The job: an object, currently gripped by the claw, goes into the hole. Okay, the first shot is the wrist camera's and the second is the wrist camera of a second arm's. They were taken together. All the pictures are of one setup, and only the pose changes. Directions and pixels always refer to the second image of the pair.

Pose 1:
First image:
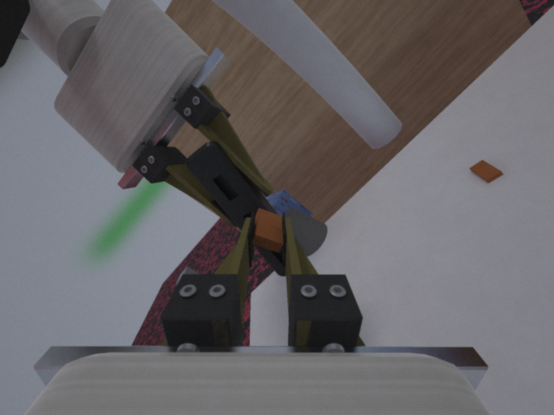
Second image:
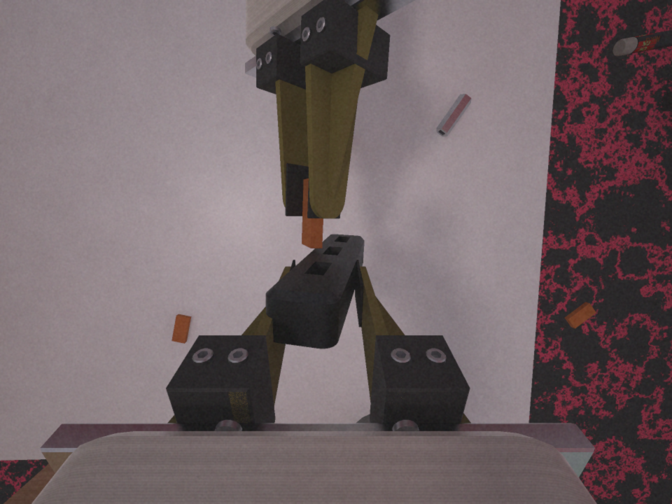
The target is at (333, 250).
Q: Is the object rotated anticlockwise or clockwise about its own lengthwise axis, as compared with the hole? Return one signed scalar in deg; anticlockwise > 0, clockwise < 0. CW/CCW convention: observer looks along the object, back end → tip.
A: 32.0
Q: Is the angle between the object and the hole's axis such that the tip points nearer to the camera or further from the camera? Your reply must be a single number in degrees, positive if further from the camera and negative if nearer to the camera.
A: -4.9
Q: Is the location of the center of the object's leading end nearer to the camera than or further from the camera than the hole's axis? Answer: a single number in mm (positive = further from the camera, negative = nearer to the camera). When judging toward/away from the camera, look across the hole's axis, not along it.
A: 2.7
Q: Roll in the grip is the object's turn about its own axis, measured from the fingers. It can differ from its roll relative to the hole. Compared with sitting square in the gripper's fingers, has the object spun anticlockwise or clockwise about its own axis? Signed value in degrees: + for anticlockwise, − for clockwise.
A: -21.7
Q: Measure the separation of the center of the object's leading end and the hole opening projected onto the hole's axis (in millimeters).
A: 1.3

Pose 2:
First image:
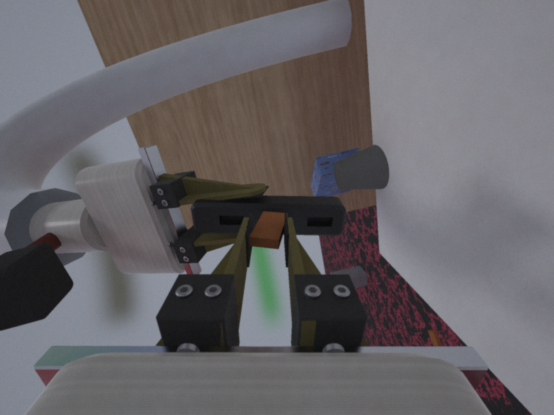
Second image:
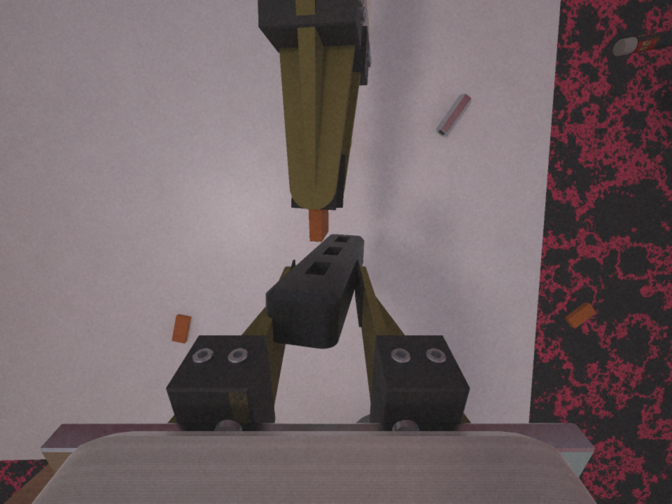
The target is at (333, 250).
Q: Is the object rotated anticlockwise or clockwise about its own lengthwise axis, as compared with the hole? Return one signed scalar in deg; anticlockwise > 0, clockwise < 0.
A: 0.0
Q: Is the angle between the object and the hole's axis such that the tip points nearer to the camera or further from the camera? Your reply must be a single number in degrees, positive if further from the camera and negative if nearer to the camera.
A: 8.5
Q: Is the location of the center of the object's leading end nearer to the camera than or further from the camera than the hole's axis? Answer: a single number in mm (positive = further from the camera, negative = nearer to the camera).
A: 1.3
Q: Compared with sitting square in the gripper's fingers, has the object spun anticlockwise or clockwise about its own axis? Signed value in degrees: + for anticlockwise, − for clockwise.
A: -0.1
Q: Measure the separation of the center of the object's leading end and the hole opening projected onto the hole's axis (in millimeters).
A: 6.3

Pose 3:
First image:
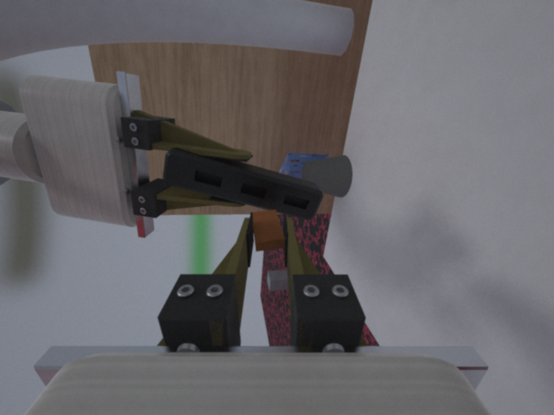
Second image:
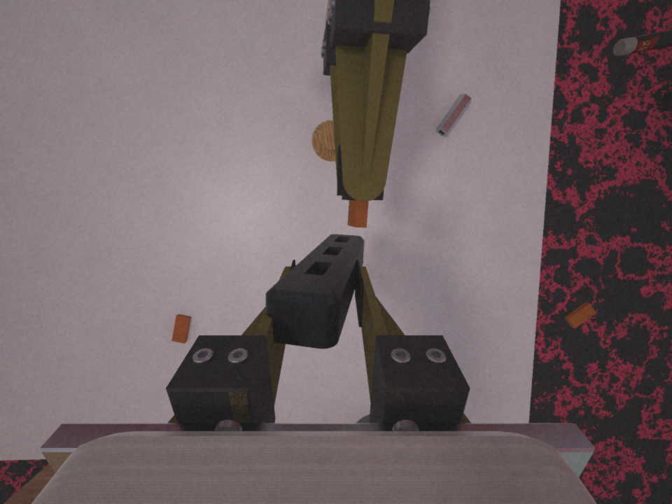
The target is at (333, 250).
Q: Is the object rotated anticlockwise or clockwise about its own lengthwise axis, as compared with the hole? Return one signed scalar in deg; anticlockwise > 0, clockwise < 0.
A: 20.5
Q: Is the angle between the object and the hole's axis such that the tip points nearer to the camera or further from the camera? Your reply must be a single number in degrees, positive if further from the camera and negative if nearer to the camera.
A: -5.6
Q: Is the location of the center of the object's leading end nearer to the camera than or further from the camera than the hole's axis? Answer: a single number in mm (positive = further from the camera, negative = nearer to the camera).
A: 7.7
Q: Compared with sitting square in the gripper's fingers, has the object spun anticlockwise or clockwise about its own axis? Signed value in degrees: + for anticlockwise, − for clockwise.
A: 3.4
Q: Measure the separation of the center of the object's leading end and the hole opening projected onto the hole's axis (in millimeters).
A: 10.5

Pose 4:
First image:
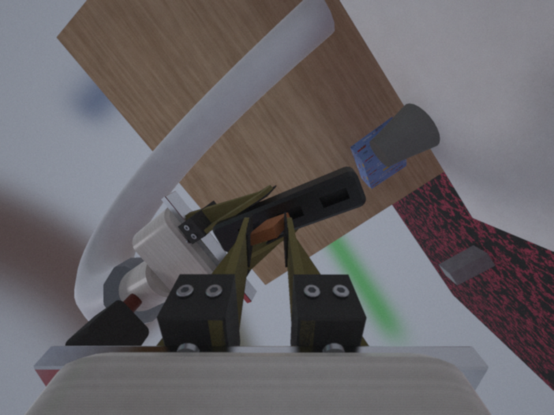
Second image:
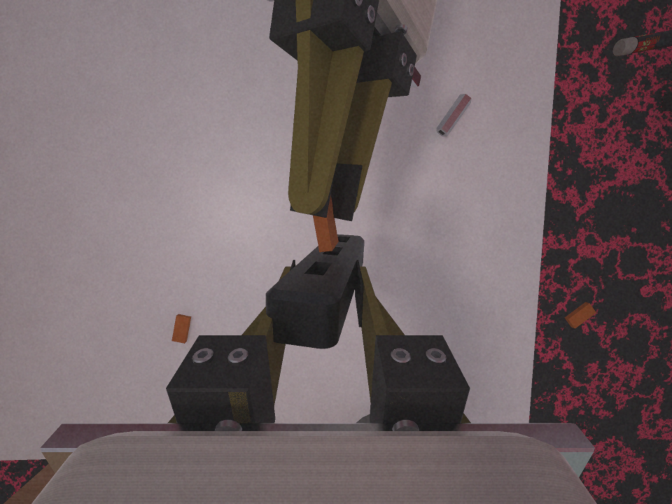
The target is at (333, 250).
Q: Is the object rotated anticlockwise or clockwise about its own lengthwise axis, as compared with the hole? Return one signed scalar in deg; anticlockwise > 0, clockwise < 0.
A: -0.6
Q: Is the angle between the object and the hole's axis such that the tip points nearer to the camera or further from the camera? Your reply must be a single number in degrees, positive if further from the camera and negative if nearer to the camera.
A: 1.1
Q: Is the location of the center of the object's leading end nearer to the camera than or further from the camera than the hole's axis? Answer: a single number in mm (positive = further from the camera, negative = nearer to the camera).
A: -6.8
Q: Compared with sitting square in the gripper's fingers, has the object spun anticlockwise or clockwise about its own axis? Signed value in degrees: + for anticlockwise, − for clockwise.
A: 23.3
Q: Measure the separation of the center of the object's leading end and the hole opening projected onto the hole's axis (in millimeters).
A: 3.3

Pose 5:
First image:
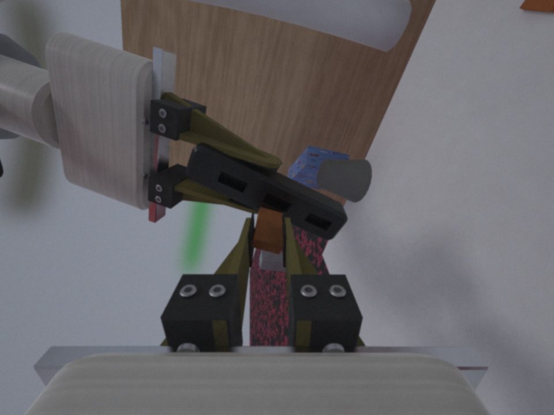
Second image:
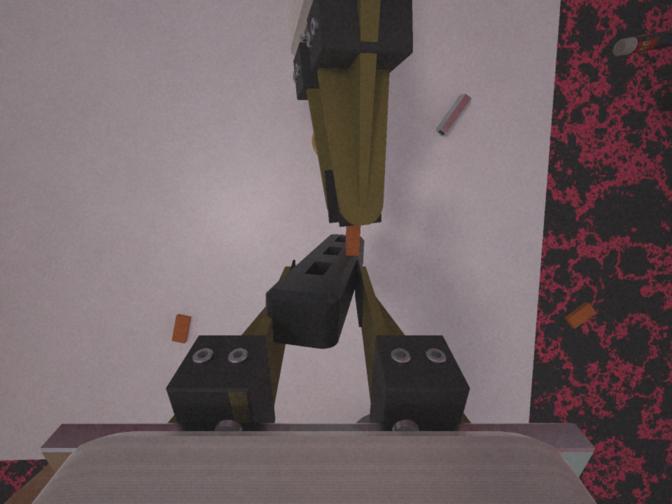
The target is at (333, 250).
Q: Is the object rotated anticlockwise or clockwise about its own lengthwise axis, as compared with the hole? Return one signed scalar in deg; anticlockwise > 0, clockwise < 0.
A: 9.9
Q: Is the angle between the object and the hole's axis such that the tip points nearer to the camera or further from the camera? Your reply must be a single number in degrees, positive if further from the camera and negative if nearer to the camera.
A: 0.0
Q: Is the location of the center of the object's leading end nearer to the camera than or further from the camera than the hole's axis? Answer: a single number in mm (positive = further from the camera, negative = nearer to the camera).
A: -1.2
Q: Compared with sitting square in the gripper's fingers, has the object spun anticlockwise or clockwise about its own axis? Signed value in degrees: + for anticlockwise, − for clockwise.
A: -16.2
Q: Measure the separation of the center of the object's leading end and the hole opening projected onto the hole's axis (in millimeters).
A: 0.2

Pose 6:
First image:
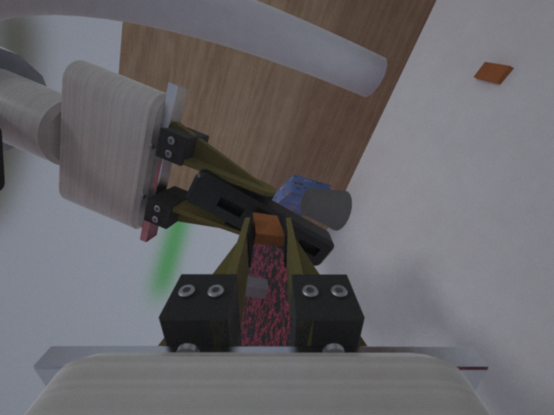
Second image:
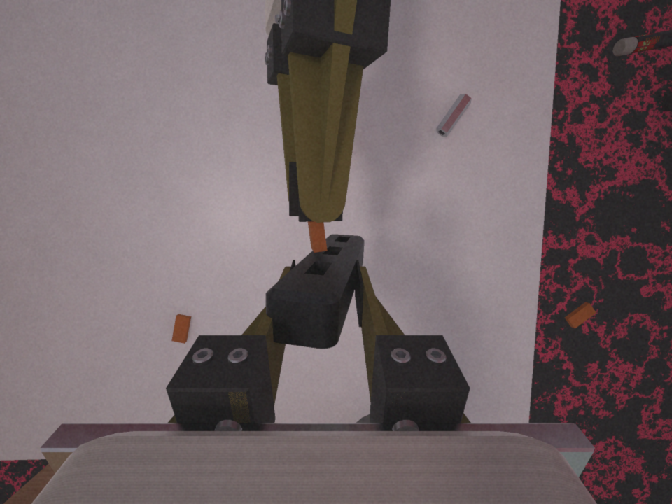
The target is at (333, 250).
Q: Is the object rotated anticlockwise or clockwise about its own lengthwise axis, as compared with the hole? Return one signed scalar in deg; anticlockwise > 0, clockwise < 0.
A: 19.8
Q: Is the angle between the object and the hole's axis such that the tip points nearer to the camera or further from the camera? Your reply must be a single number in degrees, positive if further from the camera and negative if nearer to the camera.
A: -4.6
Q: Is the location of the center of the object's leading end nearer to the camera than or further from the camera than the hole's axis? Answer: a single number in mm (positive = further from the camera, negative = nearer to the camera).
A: -6.4
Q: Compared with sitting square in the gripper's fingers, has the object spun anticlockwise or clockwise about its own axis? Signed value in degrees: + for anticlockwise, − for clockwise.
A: -10.9
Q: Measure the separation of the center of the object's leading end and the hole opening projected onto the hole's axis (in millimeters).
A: 1.9
